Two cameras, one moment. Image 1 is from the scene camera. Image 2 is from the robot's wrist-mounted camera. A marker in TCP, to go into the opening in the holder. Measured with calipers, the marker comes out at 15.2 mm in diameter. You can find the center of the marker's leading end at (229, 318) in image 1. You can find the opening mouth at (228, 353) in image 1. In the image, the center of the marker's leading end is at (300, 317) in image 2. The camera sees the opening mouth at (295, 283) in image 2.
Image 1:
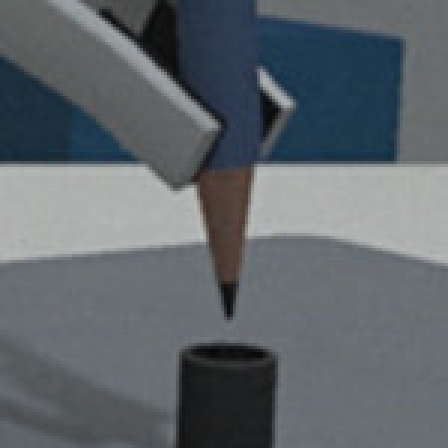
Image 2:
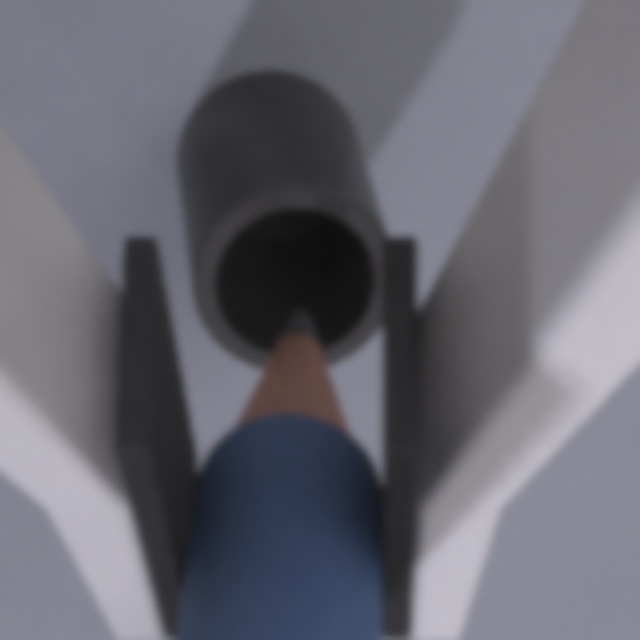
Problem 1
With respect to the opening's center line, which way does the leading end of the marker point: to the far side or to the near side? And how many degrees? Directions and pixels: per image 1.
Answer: 6 degrees to the far side
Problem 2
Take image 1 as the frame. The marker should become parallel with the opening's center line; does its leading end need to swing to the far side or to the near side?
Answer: Near side
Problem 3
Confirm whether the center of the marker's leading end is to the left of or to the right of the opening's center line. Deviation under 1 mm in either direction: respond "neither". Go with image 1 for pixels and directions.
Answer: neither
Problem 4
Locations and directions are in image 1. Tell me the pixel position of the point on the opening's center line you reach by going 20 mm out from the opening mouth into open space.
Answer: (233, 255)
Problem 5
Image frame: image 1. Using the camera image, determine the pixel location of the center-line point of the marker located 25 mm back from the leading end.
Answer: (224, 196)
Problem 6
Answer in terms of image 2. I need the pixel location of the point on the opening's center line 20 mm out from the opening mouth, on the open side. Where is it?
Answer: (317, 382)
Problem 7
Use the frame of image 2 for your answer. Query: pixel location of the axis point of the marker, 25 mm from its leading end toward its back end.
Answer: (292, 450)
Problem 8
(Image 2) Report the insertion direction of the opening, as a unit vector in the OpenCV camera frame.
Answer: [-0.13, -0.59, 0.79]
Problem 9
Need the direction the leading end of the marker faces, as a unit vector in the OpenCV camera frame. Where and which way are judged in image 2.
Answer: [0.00, -0.59, 0.80]
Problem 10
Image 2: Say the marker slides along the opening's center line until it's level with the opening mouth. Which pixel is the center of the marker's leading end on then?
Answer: (292, 282)
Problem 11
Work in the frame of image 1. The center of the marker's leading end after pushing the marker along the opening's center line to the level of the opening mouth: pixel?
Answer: (227, 353)
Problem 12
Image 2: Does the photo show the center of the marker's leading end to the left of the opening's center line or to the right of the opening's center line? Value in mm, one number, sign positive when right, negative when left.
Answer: -0.2
